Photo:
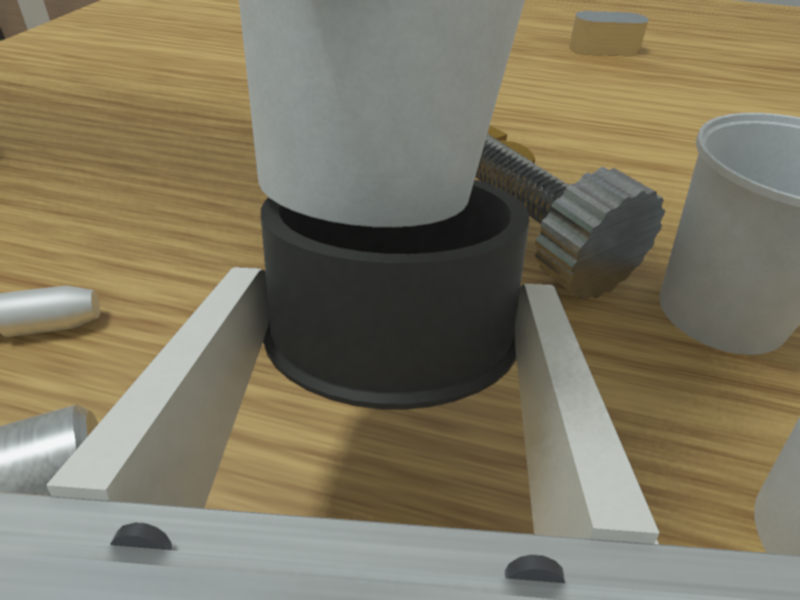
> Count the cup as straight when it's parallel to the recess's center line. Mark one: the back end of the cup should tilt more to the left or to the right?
left

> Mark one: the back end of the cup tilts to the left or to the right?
right

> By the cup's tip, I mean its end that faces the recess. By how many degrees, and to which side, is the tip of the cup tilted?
5° to the left

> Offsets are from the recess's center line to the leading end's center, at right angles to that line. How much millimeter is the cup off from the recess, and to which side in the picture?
5.4 mm to the left

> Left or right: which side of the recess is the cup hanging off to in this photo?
left

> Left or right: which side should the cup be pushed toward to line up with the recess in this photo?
right

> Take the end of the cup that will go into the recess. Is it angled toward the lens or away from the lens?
Away from the lens

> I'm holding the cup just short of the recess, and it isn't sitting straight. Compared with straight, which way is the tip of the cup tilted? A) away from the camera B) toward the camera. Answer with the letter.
A

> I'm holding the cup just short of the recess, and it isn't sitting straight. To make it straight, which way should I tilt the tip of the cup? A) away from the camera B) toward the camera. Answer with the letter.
B

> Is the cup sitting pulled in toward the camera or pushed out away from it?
Pushed out away from the camera, 5.9 mm.

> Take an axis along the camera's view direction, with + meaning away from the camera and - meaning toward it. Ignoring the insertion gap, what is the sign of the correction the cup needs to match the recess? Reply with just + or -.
-
